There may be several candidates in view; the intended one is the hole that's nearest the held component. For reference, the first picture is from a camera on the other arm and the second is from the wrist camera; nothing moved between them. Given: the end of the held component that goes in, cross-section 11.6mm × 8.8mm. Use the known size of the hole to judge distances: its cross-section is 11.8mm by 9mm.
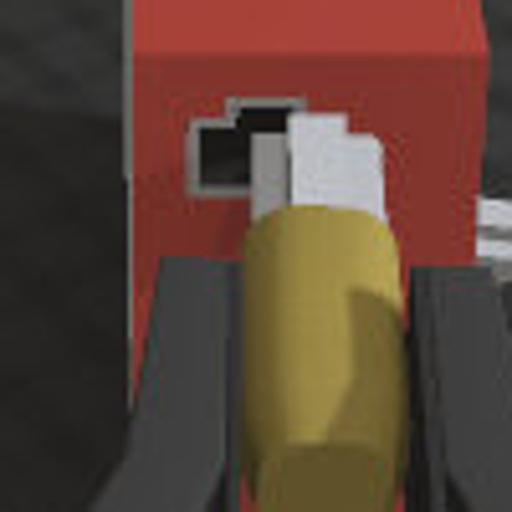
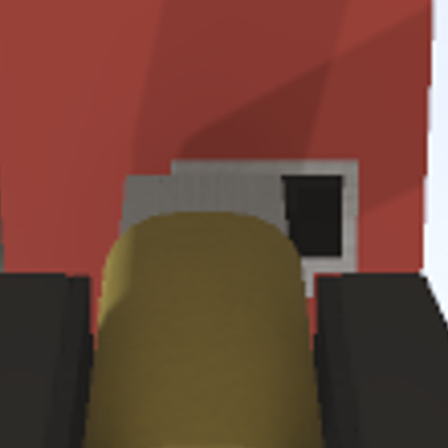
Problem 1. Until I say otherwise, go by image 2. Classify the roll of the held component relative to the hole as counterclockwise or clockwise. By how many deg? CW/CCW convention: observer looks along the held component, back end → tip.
Clockwise, 1°

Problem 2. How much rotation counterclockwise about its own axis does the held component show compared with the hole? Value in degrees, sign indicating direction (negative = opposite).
-1

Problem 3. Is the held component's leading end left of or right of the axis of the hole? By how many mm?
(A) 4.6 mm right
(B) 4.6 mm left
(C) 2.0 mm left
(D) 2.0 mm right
B

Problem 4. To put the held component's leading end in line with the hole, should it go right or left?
Right

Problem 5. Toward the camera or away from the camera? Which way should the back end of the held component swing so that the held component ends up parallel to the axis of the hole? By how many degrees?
Toward, 1°

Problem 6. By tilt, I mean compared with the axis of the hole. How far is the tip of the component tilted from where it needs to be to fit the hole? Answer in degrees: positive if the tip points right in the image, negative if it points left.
-2°
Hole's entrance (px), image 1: (264, 157)
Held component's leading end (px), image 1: (314, 163)
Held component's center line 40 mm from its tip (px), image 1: (324, 462)
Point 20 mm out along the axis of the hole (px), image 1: (273, 298)
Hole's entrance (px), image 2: (264, 216)
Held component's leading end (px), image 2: (203, 213)
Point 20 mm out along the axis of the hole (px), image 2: (262, 330)
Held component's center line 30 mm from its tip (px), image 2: (203, 405)
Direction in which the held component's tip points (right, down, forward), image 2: [0.00, -0.49, 0.87]
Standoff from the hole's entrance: 0.4 mm
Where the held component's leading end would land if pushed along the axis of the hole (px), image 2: (203, 211)
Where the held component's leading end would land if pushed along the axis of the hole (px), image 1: (314, 160)
